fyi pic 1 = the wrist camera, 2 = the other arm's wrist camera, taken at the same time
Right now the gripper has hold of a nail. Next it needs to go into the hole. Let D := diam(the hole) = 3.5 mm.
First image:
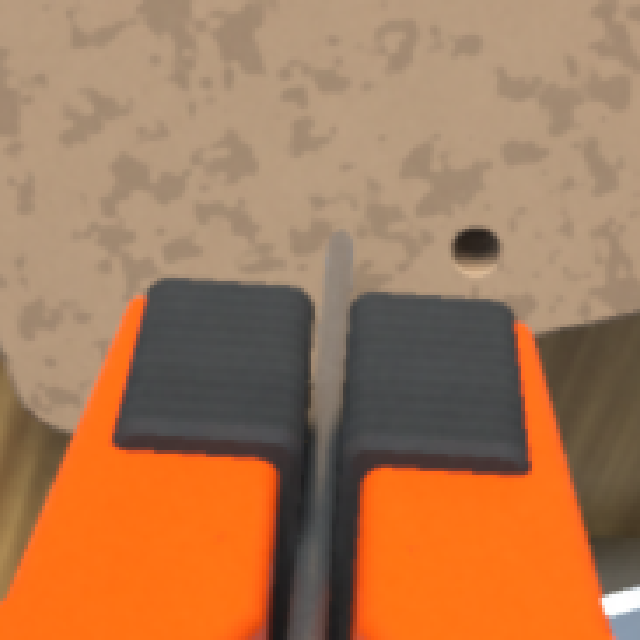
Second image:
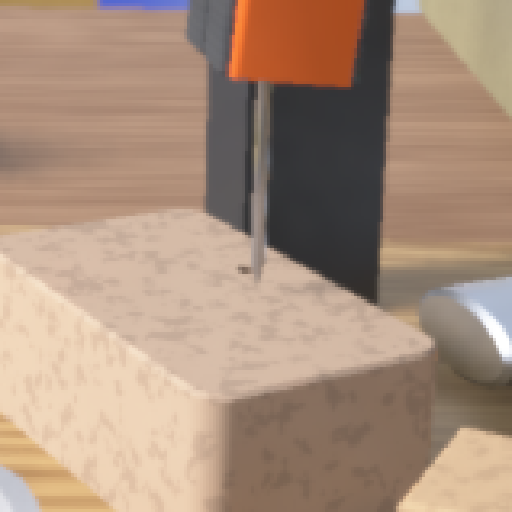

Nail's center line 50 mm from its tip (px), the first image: (309, 602)
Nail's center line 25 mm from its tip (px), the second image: (263, 104)
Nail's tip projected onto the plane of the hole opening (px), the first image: (342, 222)
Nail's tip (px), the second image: (257, 283)
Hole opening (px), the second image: (249, 269)
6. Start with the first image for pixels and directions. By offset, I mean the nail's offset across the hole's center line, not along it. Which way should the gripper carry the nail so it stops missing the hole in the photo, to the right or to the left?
It should carry it to the right.
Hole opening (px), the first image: (476, 251)
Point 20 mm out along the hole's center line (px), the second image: (254, 132)
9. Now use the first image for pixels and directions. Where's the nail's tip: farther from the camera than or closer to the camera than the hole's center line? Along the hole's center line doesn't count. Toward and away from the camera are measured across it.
Closer
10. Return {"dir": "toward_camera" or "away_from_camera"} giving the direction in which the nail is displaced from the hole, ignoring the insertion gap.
{"dir": "toward_camera"}
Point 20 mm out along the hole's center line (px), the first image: (489, 366)
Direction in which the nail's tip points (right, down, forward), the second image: [-0.07, 0.92, 0.38]
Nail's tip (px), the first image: (341, 230)
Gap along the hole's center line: 1.6 mm
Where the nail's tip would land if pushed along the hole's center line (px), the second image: (256, 294)
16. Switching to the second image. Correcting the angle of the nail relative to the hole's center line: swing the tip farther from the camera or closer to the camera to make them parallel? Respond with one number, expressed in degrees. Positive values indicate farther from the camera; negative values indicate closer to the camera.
-1
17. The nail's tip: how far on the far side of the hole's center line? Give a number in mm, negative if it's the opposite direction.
-10.0
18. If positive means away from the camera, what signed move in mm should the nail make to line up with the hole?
+10.0 mm
